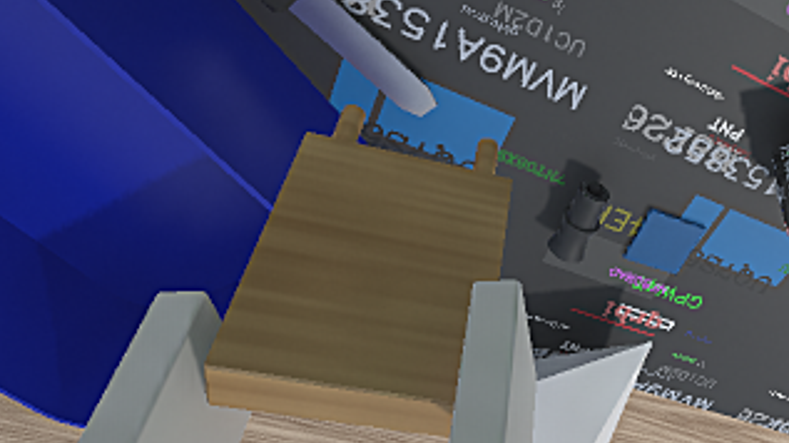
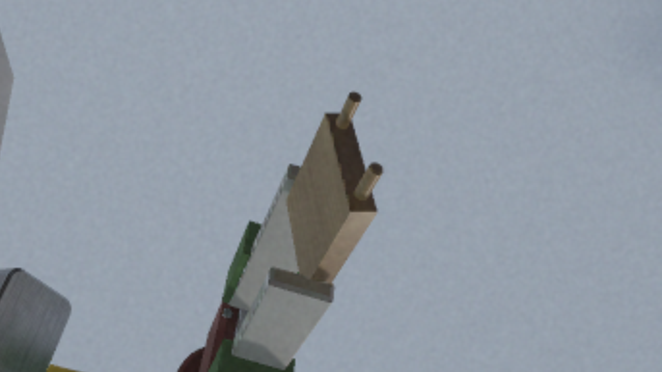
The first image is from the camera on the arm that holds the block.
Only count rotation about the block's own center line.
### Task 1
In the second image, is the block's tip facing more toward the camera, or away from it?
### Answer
toward

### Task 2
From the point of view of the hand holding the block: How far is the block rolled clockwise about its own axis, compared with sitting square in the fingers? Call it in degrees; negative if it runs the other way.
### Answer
18
